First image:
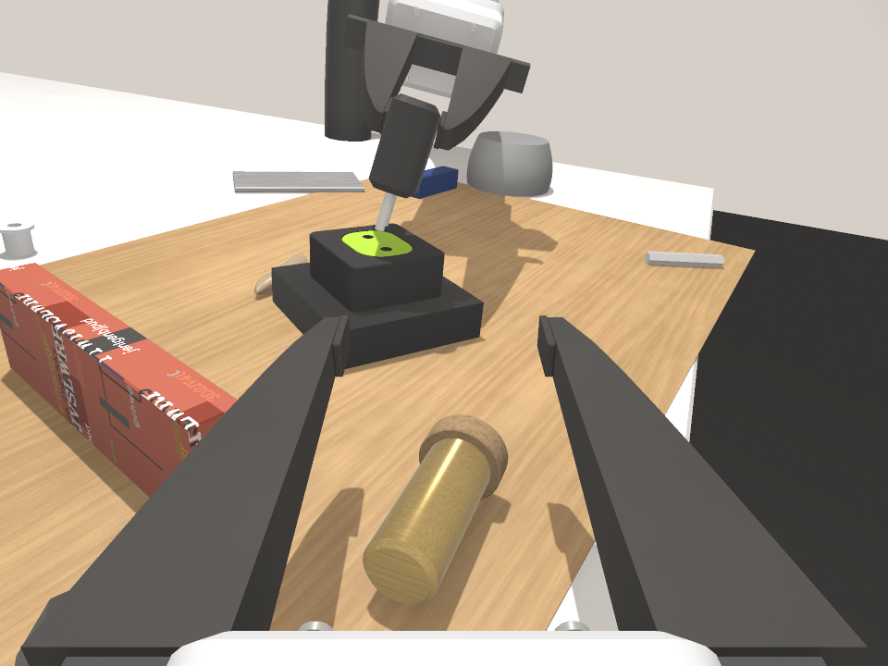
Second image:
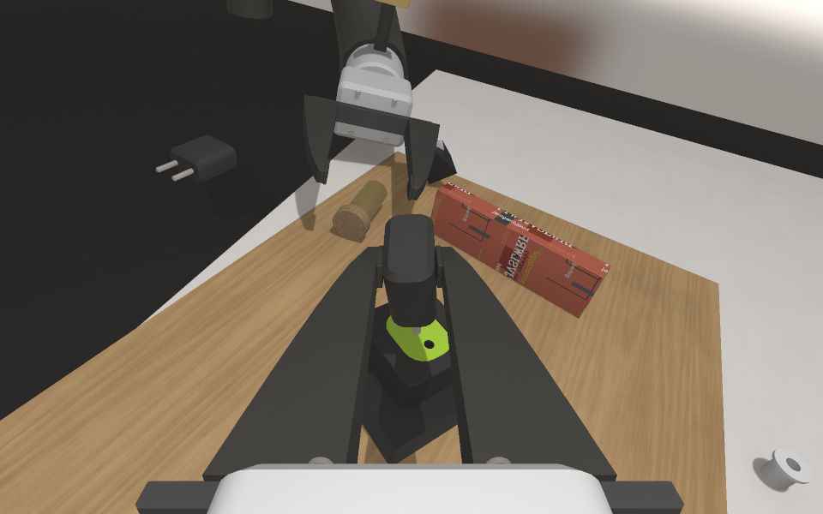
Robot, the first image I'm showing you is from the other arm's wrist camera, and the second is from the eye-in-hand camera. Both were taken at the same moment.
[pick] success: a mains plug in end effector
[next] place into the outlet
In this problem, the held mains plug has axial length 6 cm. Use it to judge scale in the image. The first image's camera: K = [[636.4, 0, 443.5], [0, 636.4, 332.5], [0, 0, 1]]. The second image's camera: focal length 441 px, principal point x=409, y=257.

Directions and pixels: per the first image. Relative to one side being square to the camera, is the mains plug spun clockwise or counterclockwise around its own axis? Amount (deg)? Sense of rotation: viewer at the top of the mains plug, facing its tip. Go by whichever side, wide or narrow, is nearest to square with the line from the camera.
Clockwise, 4 degrees

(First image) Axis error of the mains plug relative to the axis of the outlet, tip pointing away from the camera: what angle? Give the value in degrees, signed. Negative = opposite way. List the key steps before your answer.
If it were straight, the mains plug would be seen about 72° from end-on
It's seen about 81° from end-on
Its top leans 81 - 72 = 9° away from the camera, so its tip points toward the camera
Answer: -9

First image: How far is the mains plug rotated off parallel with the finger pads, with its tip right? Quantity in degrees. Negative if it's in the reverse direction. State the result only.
-5

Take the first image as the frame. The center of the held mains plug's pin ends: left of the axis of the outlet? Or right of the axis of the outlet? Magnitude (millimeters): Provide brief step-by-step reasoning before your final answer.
Tip at x=381, y=228, outlet at x=376, y=242
Gap along the axis ≈ 8.9 mm
Pushed straight in, it lands at x=380, y=245
Its miss has a component of 3.7 px right
Scale that way ≈ 2.06 px/mm
Offset = 3.7 / 2.06 = 1.8 mm
Answer: Right, 1.8 mm

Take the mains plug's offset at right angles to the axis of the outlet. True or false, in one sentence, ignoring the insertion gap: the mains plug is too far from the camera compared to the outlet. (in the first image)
False, it is not too far from the camera.

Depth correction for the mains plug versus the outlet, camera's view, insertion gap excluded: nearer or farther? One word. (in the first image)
farther

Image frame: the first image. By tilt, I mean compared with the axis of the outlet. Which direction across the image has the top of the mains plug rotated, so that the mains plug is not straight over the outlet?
Right

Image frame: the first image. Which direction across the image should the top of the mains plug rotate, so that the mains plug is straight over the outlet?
Left

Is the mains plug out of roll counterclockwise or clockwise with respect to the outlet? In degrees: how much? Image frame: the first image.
Clockwise, 37 degrees

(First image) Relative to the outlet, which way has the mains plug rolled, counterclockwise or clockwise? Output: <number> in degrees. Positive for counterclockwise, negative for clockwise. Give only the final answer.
-37
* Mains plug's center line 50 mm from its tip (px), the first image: x=412, y=124
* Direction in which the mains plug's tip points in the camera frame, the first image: [-0.32, 0.91, 0.28]
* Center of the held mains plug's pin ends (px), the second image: x=417, y=315
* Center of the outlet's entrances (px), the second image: x=418, y=332
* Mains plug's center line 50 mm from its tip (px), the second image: x=409, y=256
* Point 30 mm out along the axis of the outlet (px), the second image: x=428, y=293
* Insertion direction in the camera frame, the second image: [-0.16, 0.75, 0.64]
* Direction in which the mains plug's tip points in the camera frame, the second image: [0.08, 0.63, 0.77]
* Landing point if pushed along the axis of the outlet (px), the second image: x=414, y=326

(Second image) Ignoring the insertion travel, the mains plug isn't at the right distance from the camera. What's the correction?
Bring it closer to the camera.
